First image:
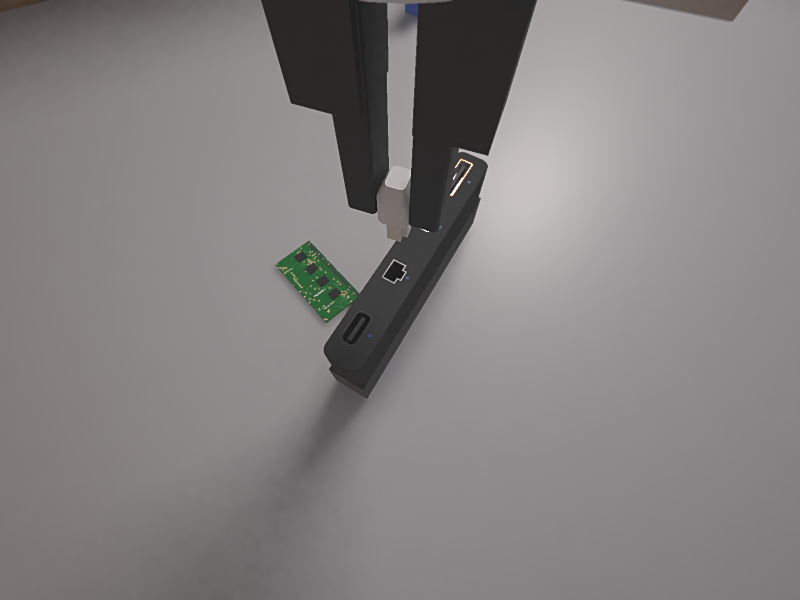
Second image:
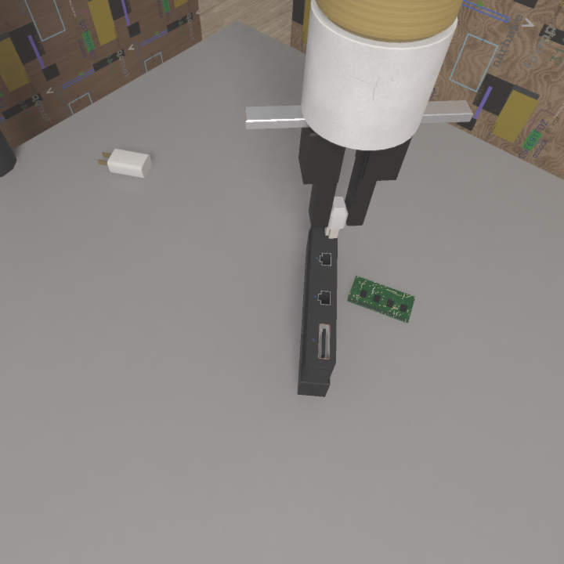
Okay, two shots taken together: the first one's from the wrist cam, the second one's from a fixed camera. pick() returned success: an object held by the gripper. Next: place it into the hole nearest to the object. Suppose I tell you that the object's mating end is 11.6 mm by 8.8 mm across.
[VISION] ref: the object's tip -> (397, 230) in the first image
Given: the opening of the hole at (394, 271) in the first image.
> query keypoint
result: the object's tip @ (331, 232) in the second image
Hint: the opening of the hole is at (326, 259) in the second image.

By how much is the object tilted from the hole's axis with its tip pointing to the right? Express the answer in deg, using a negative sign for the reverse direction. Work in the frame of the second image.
0
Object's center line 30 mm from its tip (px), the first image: (398, 187)
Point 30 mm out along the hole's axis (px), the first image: (393, 242)

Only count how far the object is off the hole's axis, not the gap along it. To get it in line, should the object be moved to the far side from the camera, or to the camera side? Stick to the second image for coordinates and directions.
To the far side from the camera, 2.1 mm.

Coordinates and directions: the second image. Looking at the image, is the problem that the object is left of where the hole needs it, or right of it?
It's left of it.
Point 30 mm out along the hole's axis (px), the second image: (331, 238)
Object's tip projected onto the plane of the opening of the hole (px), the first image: (397, 269)
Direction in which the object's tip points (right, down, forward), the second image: [-0.05, 0.53, 0.85]
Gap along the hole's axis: 39.3 mm
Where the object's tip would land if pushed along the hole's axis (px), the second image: (325, 260)
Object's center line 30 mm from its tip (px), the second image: (337, 207)

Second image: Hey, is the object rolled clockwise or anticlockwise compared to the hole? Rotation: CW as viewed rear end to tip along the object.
Anticlockwise

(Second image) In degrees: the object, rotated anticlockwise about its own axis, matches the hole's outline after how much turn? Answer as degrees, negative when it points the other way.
-11
